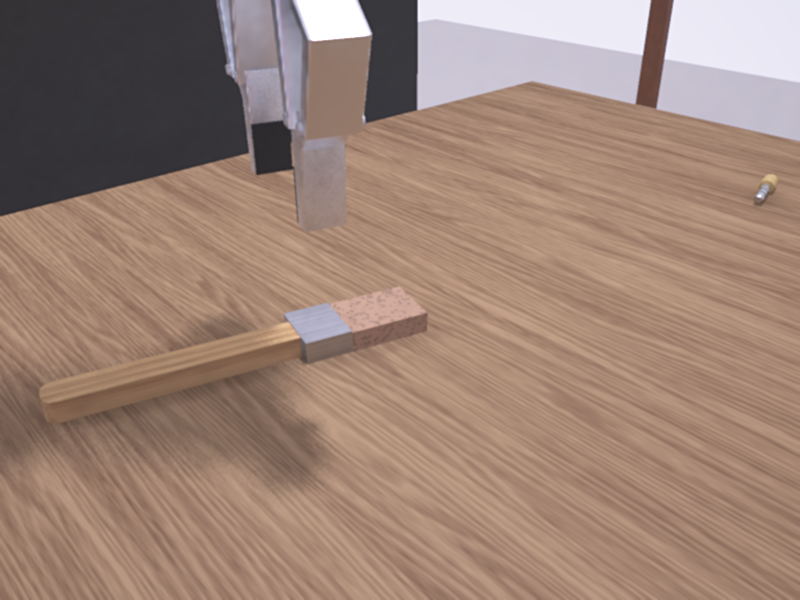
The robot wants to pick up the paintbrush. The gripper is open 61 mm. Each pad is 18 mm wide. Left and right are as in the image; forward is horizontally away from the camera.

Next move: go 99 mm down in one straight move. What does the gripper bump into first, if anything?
The paintbrush
